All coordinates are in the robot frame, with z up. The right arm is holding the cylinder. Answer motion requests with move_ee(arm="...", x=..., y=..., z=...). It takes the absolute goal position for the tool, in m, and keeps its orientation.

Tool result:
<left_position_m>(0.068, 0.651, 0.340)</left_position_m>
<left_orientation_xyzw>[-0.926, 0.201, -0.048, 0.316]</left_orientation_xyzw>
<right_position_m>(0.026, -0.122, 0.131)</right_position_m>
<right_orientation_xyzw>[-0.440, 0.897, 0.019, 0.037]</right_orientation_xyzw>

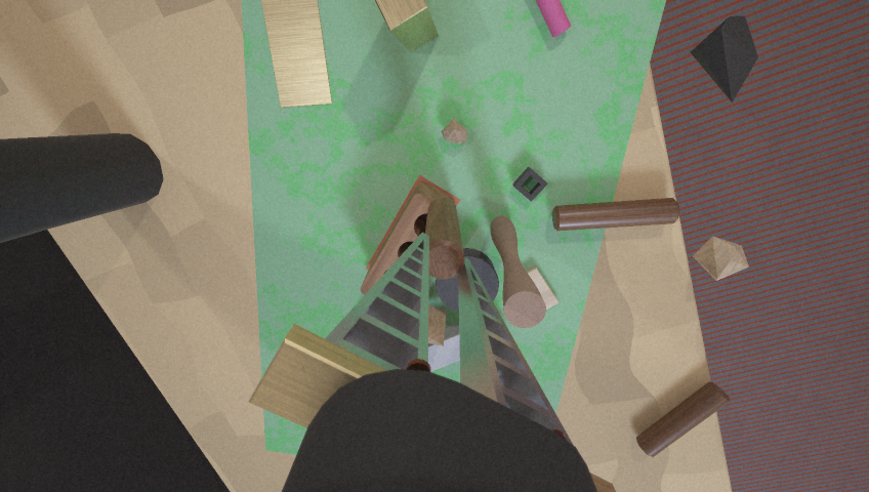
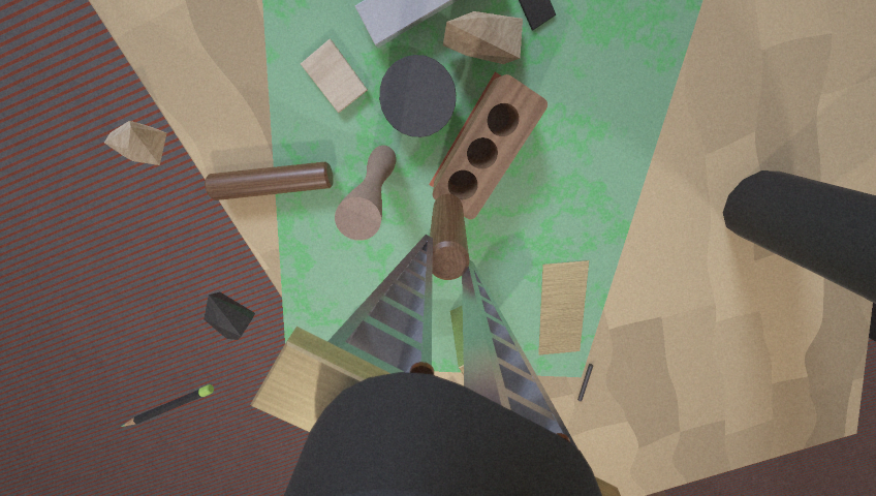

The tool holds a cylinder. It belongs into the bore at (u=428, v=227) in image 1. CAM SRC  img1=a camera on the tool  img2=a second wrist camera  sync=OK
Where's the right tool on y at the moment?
-0.122
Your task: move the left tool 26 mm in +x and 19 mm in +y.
move_ee(arm="left", x=0.094, y=0.670, z=0.340)
